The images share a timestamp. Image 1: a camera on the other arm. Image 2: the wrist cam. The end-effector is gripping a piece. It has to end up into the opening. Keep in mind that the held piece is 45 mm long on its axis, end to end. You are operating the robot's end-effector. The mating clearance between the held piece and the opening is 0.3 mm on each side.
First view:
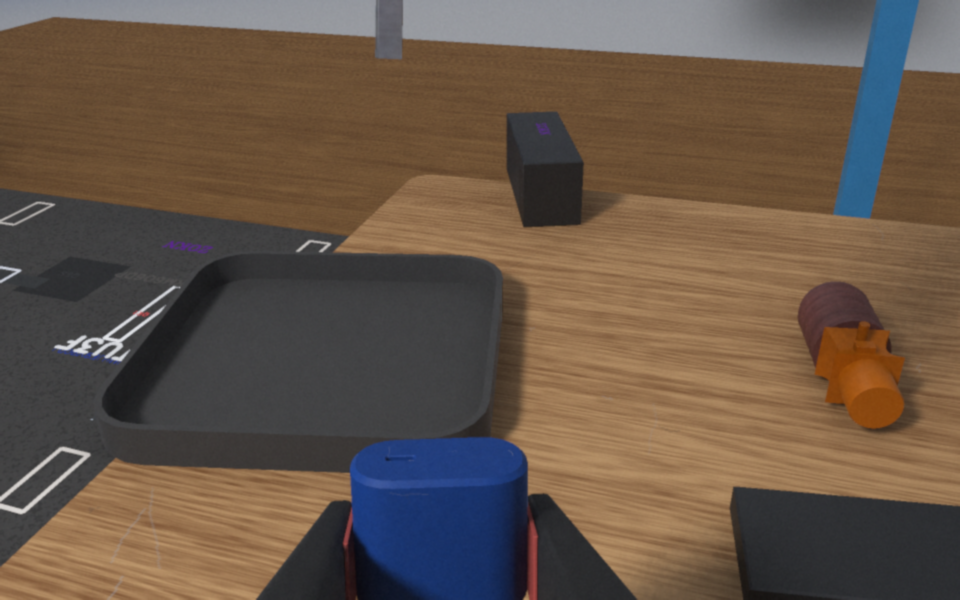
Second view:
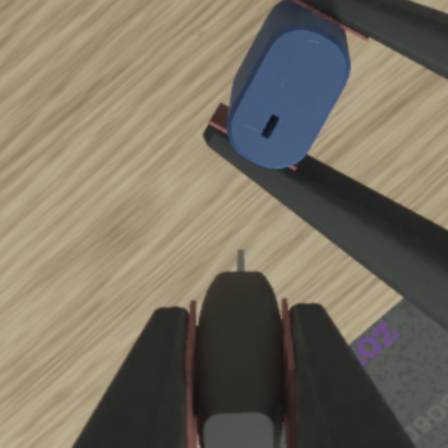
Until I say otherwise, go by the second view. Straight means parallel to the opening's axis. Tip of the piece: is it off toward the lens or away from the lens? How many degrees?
Away from the lens, 3°

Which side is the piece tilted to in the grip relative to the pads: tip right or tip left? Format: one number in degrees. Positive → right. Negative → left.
1

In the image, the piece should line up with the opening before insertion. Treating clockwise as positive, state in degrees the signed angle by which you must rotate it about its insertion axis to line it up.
+28°

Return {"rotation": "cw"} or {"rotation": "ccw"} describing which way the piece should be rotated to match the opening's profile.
{"rotation": "cw"}

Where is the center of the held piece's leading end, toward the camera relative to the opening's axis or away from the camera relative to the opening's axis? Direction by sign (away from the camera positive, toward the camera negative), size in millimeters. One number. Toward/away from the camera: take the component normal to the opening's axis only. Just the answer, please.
-2

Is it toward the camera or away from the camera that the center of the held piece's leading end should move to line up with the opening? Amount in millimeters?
2 mm away

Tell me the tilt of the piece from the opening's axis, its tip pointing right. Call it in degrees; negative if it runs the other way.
-2

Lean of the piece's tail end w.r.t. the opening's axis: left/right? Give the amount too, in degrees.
2 deg right

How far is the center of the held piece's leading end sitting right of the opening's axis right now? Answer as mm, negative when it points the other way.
-3
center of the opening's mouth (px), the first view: (400, 457)
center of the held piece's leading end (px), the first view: (388, 58)
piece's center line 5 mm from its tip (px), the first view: (389, 20)
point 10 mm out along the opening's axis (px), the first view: (398, 396)
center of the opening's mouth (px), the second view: (270, 126)
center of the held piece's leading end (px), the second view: (241, 262)
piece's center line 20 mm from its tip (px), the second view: (240, 331)
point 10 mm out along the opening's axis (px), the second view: (269, 146)
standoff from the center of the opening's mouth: 59 mm
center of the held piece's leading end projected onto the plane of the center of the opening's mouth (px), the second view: (253, 116)
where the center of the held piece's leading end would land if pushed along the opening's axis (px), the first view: (402, 448)

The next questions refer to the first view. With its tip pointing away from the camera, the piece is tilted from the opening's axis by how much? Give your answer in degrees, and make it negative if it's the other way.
1
